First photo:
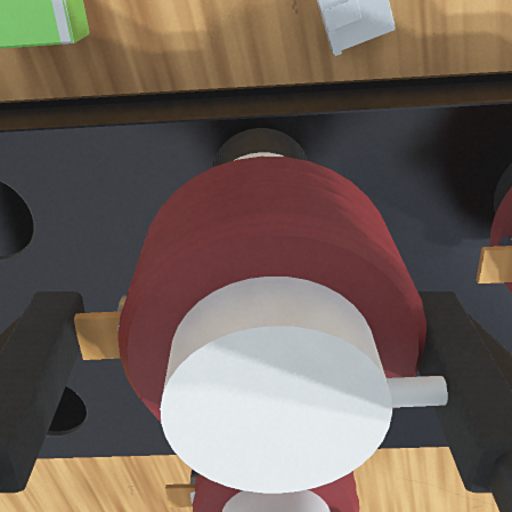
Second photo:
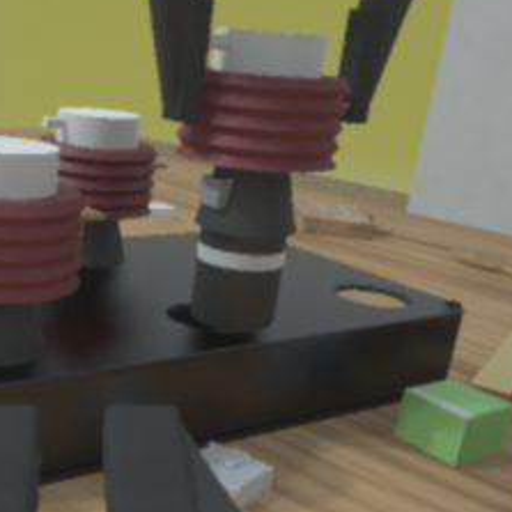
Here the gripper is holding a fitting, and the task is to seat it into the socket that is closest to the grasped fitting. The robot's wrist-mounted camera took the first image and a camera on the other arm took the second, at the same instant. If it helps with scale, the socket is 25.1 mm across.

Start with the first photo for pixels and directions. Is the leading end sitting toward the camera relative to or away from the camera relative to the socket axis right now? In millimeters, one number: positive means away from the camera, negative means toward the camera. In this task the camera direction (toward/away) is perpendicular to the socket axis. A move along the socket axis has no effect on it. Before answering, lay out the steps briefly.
The first photo: leading end at (260,174), socket at (261,206)
The second photo: leading end at (231,317), socket at (208,316)
Let g be the gap along the axis, d the offset away from the first photo's camera, and s the offset to the right in the first photo
s ≈ -0.1 mm
In the first photo it looks -7.7 mm out along the axis: 0.43 g + 0.9 d = -7.7
In the second photo it looks 0.5 mm out along the axis: 0.95 g + 0.23 d - 0.2 s = 0.5
Solving: g = 2.9 mm, d = -9.9 mm
So: -9.9
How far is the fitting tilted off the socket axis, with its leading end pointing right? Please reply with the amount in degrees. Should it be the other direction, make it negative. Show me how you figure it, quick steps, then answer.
Leading end at (260,174)
50 mm back along its center line: (267,288)
If it were straight, that would be at (263,288)
The difference has a component of 4.7 px right
At about 5.99 px/mm, that's 4.7 / 5.99 = 0.8 mm
Its tail end leans asin(0.8 / 50) = 1° that way, so its leading end points left
So: -1
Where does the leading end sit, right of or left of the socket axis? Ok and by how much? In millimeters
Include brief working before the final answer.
Leading end at (260,174), socket at (261,206)
Gap along the axis ≈ 3.0 mm
Pushed straight in, it lands at (260,170)
Its miss has a component of 0.3 px left
Scale that way ≈ 3.93 px/mm
Offset = 0.3 / 3.93 = 0.1 mm
So: Left, 0.1 mm
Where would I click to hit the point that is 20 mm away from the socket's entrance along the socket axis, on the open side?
(262,244)
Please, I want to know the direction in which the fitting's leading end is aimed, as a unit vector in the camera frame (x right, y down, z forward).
[0.00, -0.50, 0.87]
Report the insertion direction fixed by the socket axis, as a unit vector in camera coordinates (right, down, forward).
[0.02, -0.50, 0.87]
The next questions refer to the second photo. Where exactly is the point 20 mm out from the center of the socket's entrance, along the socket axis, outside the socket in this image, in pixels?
(217,252)
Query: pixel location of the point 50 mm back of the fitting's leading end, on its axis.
(256,143)
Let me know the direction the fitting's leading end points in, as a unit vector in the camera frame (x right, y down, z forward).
[-0.07, 0.93, 0.36]
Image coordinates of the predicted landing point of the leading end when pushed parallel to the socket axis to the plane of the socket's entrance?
(230,327)
